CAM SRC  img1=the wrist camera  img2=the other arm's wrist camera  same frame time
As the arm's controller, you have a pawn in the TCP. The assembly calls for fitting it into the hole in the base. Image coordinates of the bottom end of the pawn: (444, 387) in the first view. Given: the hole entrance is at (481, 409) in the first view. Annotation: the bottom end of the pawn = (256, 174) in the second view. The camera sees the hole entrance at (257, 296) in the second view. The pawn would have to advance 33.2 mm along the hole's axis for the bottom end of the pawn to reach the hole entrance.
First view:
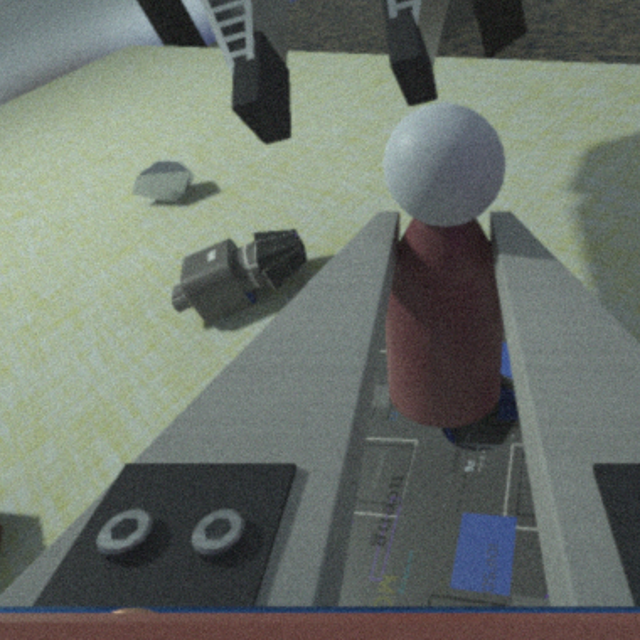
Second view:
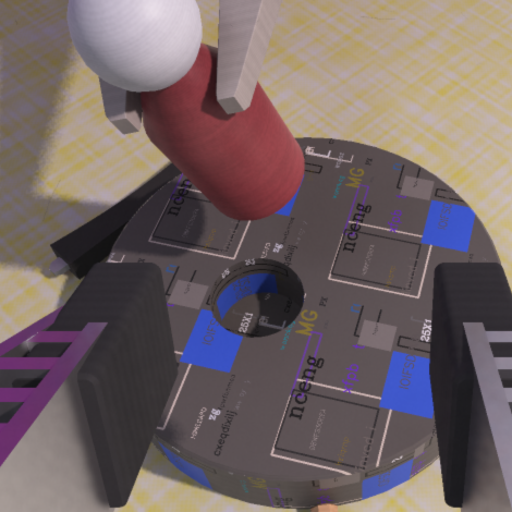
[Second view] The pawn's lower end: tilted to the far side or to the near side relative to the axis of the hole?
Far side
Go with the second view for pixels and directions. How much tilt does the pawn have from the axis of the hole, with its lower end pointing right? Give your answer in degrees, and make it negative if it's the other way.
18
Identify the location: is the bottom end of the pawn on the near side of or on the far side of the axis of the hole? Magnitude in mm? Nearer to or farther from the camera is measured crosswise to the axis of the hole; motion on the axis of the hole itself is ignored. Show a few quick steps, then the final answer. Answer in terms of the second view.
The second view: lower end at (256, 174), hole at (257, 296)
The first view: lower end at (444, 387), hole at (481, 409)
Let g be the gap along the axis, d the offset away from the second view's camera, and s the offset to the right in the second view
s ≈ 5.8 mm
In the second view it looks 30.6 mm out along the axis: 0.56 g + 0.83 d - 0.02 s = 30.6
In the first view it looks 7.8 mm out along the axis: 0.59 g - 0.81 d + 0.03 s = 7.8
Solving: g = 33.1 mm, d = 14.7 mm
Final answer: Far side, 14.7 mm
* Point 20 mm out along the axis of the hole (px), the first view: (464, 367)
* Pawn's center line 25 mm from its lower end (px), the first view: (444, 299)
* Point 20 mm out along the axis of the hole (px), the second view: (248, 254)
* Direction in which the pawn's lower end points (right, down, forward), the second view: [0.26, 0.31, 0.92]
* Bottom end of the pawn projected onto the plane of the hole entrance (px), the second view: (269, 252)
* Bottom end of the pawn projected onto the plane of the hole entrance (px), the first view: (477, 459)
